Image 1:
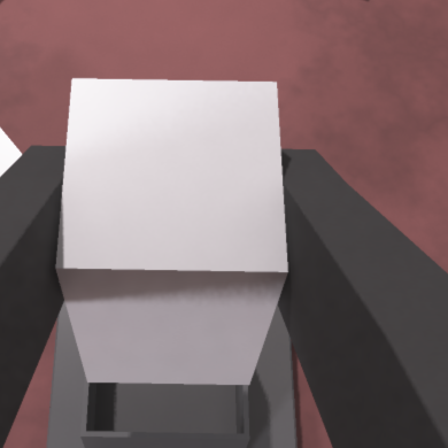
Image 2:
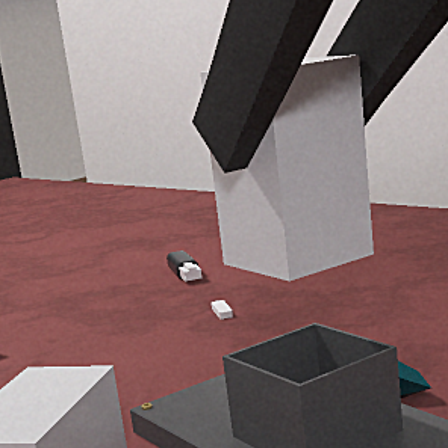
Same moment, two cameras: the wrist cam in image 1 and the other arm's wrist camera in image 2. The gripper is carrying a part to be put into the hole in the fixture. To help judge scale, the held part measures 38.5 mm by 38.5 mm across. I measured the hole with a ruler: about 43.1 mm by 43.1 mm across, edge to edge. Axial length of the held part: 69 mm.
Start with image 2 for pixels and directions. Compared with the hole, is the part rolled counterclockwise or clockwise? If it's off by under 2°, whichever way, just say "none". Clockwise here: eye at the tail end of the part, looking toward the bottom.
none
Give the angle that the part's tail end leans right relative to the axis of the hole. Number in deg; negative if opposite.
0
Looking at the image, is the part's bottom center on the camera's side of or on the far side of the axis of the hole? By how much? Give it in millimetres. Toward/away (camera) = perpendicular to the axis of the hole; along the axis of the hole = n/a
far side, 1.4 mm
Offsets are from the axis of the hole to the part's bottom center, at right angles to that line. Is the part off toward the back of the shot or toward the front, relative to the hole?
Toward the back
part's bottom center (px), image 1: (169, 306)
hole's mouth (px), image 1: (166, 355)
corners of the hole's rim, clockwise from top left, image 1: (95, 283), (239, 285), (244, 433), (85, 431)
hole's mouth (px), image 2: (307, 351)
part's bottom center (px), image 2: (297, 259)
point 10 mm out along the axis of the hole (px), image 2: (305, 326)
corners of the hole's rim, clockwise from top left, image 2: (227, 356), (314, 324), (391, 347), (299, 383)
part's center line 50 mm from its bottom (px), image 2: (283, 120)
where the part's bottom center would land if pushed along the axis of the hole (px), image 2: (307, 350)
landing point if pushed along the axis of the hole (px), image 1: (168, 351)
